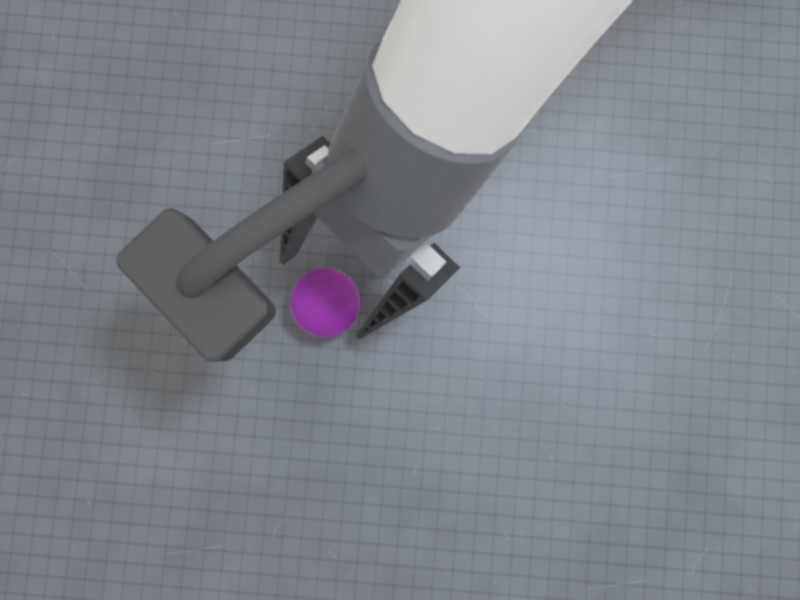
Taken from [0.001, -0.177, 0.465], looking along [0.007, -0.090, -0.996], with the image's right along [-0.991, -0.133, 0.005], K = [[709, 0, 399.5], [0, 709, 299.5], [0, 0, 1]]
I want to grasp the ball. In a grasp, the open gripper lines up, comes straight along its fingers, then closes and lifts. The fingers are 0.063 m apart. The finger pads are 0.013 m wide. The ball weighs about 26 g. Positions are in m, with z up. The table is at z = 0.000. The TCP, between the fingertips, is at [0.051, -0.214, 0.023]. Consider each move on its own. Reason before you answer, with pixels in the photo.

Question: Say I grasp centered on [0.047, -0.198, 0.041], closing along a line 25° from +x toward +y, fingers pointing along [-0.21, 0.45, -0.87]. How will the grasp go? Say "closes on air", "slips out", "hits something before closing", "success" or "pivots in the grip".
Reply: Open fingertips: [274, 334] and [375, 303]
Their height above the table: 0.041 m
Way in: clear.
The fingers overlap it by 0.007 m from their tips.
They meet a corner or a slope.
That's too steep for friction to hold.
Answer: slips out

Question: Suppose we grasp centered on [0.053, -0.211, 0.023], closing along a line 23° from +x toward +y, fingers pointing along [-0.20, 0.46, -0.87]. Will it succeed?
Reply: Open fingertips: [273, 312] and [371, 285]
Their height above the table: 0.023 m
Way in: clear.
The fingers overlap it by 0.019 m from their tips.
Width at the pads: 0.043 m
Once gripped, the pads press on it about 5° from head-on.
Weight: about 26 g
Center of mass: [325, 302]
The pads can hold that.
Answer: Yes

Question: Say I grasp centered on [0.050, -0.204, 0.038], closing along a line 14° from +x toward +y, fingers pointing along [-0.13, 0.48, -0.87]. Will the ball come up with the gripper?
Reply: Open fingertips: [270, 314] and [374, 302]
Their height above the table: 0.038 m
Way in: clear.
The fingers overlap it by 0.009 m from their tips.
They meet a corner or a slope.
That's too steep for friction to hold.
Answer: No.

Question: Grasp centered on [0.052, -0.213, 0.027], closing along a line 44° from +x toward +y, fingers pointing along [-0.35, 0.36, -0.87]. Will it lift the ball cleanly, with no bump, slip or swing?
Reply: Open fingertips: [282, 325] and [364, 265]
Their height above the table: 0.027 m
Way in: clear.
The fingers overlap it by 0.016 m from their tips.
Width at the pads: 0.041 m
Once gripped, the pads press on it about 15° from head-on.
Weight: about 26 g
Center of mass: [325, 302]
The pads can hold that.
Answer: Yes.

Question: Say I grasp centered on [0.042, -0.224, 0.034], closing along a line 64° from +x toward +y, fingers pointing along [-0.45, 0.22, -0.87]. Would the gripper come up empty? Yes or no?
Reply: Open fingertips: [311, 320] and [369, 236]
Their height above the table: 0.034 m
Way in: a finger hits the ball at [298, 313].
Answer: Yes

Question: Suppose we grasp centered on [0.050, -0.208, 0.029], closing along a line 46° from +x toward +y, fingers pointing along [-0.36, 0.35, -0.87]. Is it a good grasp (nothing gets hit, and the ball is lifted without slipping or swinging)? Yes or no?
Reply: Open fingertips: [284, 335] and [365, 271]
Their height above the table: 0.029 m
Way in: clear.
The fingers overlap it by 0.016 m from their tips.
Width at the pads: 0.041 m
Once gripped, the pads press on it about 15° from head-on.
Weight: about 26 g
Center of mass: [325, 302]
The pads can hold that.
Answer: Yes
